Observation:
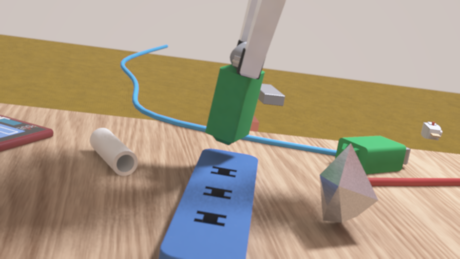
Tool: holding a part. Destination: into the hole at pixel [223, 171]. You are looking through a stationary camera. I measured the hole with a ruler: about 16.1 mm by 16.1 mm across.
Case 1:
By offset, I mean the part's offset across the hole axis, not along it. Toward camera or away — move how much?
33.3 mm toward the camera.
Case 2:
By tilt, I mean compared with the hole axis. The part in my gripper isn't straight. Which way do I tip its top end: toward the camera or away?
Away from the camera.
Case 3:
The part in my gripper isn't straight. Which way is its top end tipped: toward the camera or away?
Toward the camera.
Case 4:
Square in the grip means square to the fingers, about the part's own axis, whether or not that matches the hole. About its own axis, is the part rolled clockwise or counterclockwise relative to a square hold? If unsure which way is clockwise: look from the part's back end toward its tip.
Clockwise
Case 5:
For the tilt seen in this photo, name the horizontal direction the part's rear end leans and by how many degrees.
Right, 5°
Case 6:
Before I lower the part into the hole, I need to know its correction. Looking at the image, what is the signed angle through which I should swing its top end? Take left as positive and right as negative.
5°
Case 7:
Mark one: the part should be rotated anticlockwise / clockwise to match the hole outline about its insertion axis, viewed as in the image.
anticlockwise
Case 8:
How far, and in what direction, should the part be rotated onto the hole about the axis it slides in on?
20 degrees counterclockwise
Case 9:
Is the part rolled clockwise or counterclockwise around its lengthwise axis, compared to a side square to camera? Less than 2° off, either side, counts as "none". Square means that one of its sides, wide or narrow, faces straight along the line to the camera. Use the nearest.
Clockwise
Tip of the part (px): [225, 141]
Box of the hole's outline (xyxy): [210, 166, 236, 177]
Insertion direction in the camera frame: [-0.15, 0.96, 0.25]
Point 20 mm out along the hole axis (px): [228, 141]
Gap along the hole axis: 10.8 mm
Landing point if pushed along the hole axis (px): [222, 156]
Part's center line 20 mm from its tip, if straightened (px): [229, 113]
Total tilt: 6°
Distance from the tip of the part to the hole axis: 33.4 mm
